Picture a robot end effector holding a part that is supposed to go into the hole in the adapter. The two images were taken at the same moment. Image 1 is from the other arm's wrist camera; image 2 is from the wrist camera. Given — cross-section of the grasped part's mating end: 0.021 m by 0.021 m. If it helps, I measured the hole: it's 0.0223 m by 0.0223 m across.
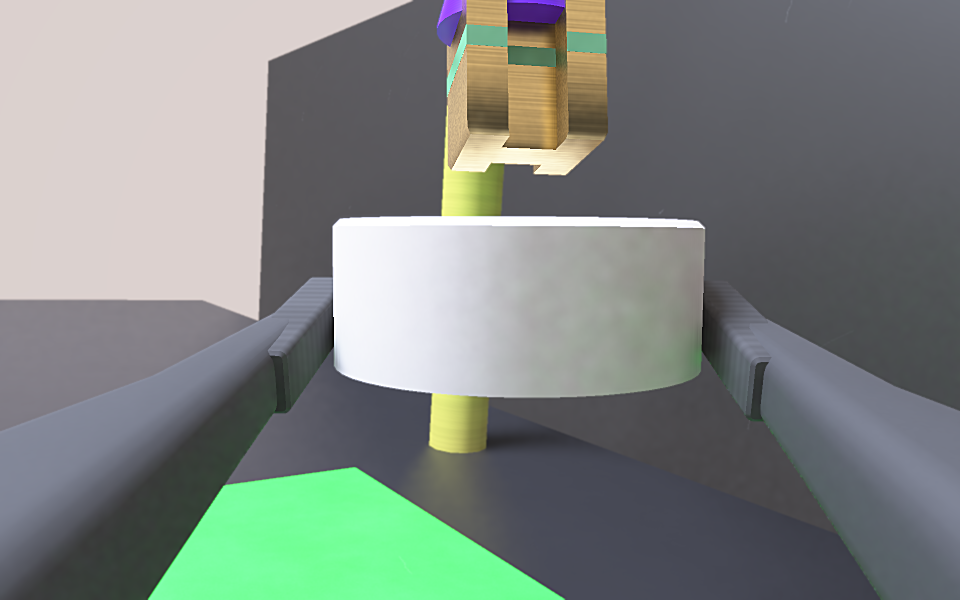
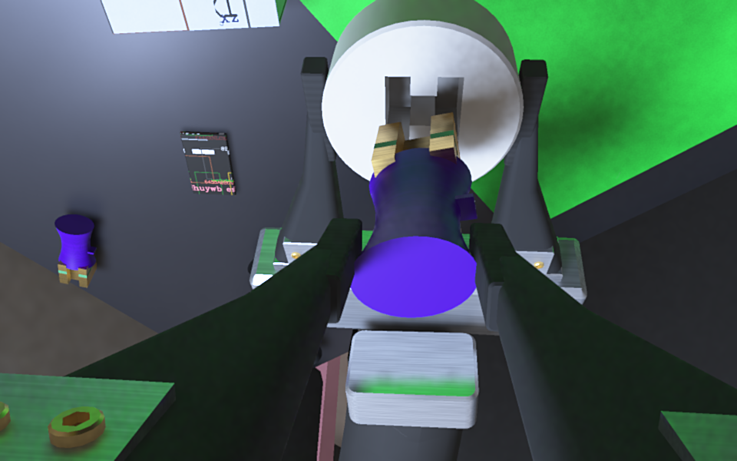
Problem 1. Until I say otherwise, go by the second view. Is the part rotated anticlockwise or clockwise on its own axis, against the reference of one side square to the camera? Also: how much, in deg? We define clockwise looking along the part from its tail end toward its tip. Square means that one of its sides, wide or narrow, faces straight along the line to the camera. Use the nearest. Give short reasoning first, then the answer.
Across its tip, its midline runs from [389, 156] to [456, 145]
Square to the camera, that would run from [388, 148] to [457, 153]
So it's rolled about 14° anticlockwise
=> 14° anticlockwise
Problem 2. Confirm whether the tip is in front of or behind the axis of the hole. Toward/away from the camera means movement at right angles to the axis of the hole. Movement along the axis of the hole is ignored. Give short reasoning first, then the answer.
The second view: tip at [422, 150], hole at [422, 111]
The first view: tip at [522, 156], hole at [519, 221]
Let g be the gap along the axis, d the offset away from the second view's camera, and s the offset to the right in the second view
s ≈ 0.2 mm
In the second view it looks 11.4 mm out along the axis: 0.53 g + 0.85 d = 11.4
In the first view it looks 10.3 mm out along the axis: 1.0 g + 0.02 d = 10.3
Solving: g = 10.2 mm, d = 7.1 mm
=> behind
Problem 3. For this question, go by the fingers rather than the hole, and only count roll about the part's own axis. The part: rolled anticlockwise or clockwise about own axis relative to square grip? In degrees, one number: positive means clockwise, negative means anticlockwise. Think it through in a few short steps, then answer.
Across its tip, its midline runs from [389, 156] to [456, 145]
Square in the fingers, that would run from [388, 149] to [457, 152]
So it's rolled about 13° anticlockwise
=> -13
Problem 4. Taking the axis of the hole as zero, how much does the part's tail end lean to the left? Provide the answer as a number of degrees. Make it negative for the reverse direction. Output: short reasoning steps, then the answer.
Tip at [422, 150]
50 mm back along its center line: [415, 250]
If it were straight, that would be at [418, 280]
The difference has a component of 4.6 px to the left
At about 4.47 px/mm, that's 4.6 / 4.47 = 1.0 mm
Its tail end leans asin(1.0 / 50) = 1° that way, so its tip points to the right
=> 1
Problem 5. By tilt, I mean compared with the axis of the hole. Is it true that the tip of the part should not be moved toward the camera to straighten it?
No
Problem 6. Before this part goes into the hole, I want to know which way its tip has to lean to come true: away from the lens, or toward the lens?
Toward the lens
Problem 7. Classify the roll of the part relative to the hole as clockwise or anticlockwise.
anticlockwise
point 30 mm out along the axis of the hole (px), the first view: [521, 39]
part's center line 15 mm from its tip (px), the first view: [521, 64]
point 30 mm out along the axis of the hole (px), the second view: [421, 174]
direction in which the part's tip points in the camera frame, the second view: [0.11, -0.55, 0.83]
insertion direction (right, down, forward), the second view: [0.08, -0.69, 0.72]
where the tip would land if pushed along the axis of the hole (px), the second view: [423, 131]
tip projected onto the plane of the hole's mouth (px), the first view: [521, 221]
